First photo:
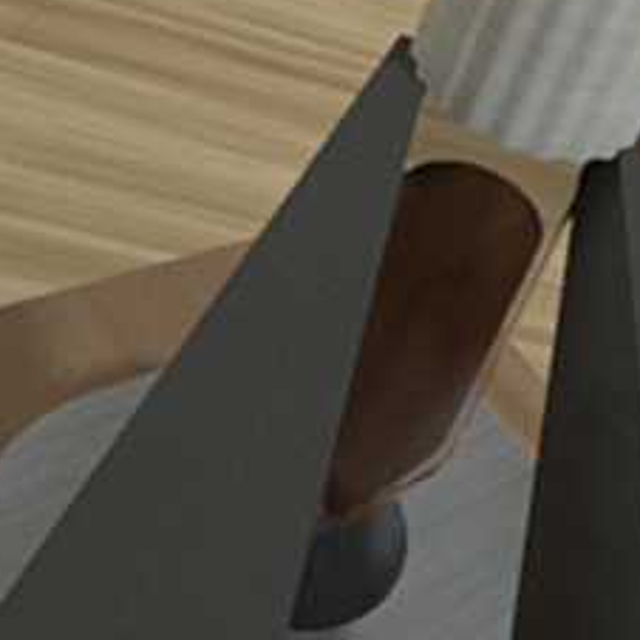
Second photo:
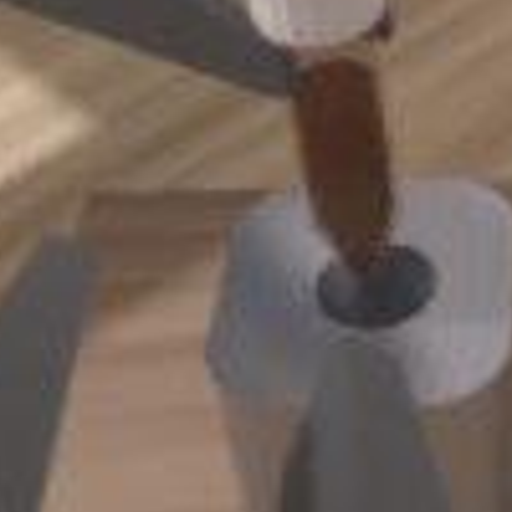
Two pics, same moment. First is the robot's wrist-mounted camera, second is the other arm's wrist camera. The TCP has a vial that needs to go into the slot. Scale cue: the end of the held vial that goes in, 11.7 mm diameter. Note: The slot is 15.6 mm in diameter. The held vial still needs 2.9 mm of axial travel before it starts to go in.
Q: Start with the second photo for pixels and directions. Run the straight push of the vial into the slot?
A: Yes. It's lined up and straight, so guide it straight in.
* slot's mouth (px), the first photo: [306, 529]
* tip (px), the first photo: [337, 509]
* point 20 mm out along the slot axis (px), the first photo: [388, 341]
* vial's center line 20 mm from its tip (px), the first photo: [422, 317]
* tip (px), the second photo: [364, 274]
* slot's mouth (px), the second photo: [376, 285]
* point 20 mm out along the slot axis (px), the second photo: [356, 162]
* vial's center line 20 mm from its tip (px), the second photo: [343, 149]
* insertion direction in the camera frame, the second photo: [0.11, 0.78, 0.61]
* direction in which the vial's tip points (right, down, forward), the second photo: [0.11, 0.78, 0.61]
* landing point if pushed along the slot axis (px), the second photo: [367, 291]
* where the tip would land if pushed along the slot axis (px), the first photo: [326, 533]
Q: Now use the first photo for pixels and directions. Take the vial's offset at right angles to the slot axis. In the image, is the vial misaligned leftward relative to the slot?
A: No
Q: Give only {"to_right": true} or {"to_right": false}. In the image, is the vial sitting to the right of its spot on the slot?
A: {"to_right": true}
